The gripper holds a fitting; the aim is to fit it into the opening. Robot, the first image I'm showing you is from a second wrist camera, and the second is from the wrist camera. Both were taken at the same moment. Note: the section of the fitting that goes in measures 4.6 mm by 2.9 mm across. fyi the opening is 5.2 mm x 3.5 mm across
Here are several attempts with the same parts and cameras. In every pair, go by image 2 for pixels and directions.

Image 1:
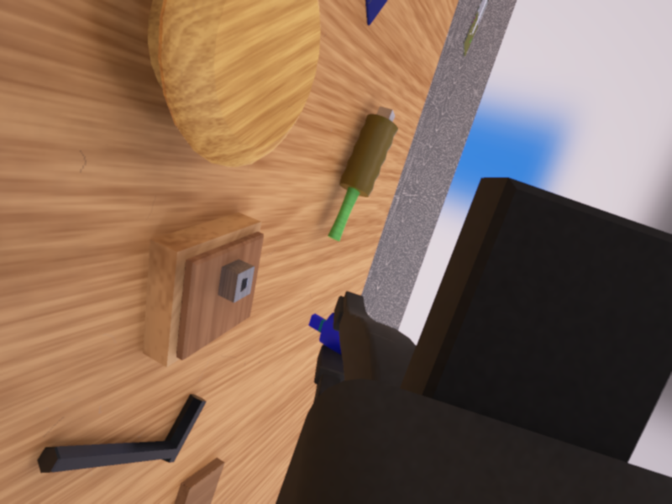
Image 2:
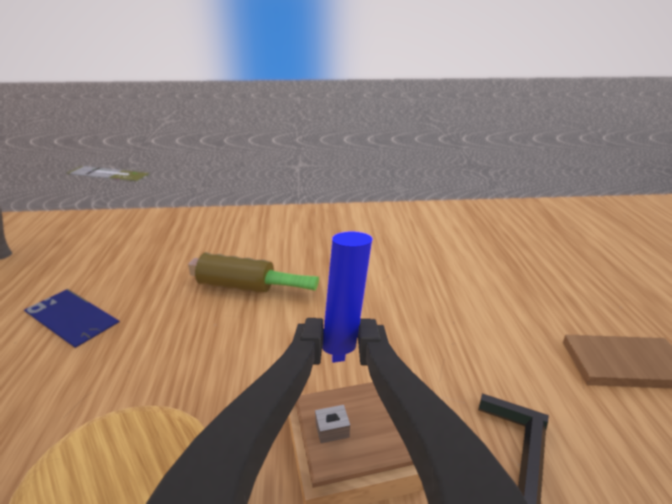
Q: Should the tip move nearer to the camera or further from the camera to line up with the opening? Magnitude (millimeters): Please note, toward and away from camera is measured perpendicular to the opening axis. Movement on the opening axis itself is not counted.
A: nearer, 2.6 mm
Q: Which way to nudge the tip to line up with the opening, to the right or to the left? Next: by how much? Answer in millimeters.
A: left, 1.8 mm
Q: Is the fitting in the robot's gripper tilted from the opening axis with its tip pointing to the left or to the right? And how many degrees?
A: left, 5 degrees

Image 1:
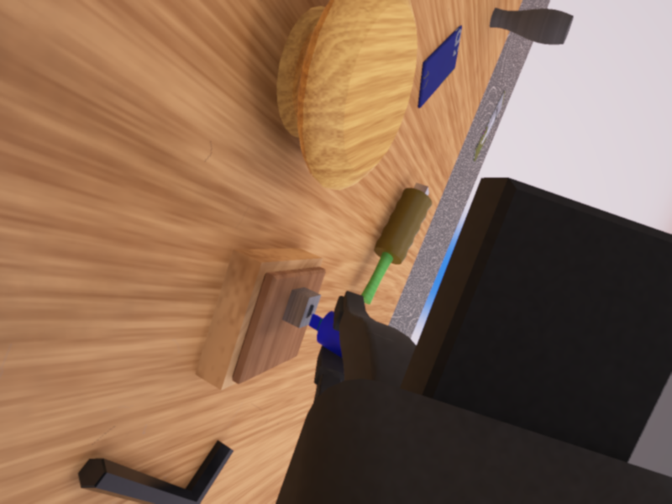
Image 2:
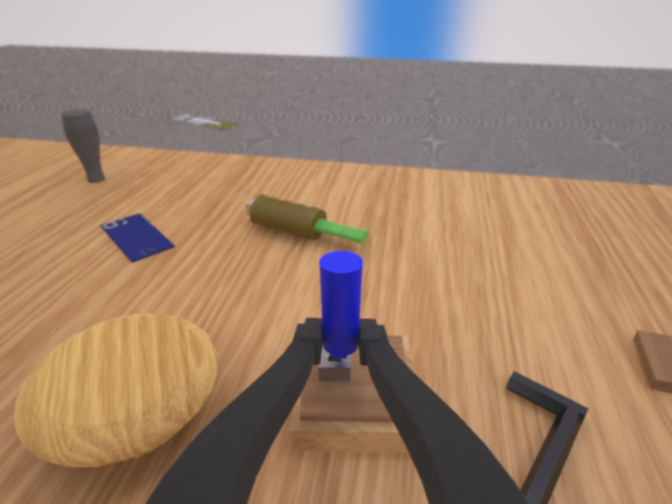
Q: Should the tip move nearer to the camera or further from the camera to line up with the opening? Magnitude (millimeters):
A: further, 0.8 mm
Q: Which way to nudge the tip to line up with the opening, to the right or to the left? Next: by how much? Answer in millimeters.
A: left, 2.0 mm
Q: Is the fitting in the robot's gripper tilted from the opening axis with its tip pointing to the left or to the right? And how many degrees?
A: 0 degrees
